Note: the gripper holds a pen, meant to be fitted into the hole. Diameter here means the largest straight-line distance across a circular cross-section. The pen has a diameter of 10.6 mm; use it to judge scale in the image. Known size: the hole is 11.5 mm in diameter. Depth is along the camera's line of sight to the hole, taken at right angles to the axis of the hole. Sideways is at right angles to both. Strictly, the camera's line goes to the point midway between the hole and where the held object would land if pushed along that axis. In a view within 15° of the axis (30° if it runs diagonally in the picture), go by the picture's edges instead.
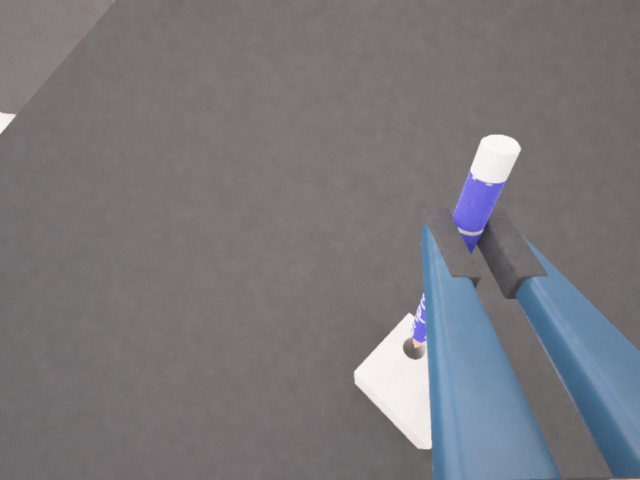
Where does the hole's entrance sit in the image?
(414, 348)
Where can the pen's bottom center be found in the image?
(415, 347)
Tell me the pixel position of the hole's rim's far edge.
(419, 338)
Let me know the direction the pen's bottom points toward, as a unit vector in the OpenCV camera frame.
[-0.01, 0.72, 0.69]
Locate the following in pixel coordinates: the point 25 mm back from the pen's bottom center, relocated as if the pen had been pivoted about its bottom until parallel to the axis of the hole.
(422, 333)
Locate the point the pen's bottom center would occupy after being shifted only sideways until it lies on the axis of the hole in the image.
(415, 346)
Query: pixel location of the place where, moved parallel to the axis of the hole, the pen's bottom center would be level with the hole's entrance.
(414, 348)
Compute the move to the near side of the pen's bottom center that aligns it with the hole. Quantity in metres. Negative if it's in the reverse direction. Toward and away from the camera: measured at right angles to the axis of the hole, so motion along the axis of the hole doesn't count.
-0.0001
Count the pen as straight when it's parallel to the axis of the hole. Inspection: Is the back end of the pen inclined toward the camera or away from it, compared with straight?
The back end is inclined 17° away from the camera.
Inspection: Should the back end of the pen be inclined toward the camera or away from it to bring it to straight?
The back end should be inclined 17° toward the camera.
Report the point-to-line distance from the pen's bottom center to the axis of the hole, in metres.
0.0003 m
